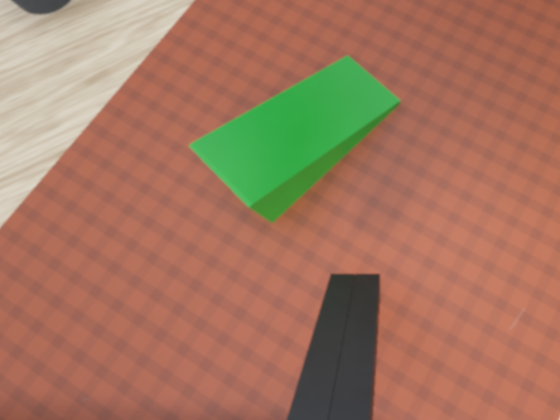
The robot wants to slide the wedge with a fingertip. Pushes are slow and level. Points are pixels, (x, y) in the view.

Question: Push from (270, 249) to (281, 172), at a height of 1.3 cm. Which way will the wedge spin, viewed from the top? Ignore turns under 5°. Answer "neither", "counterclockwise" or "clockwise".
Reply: clockwise
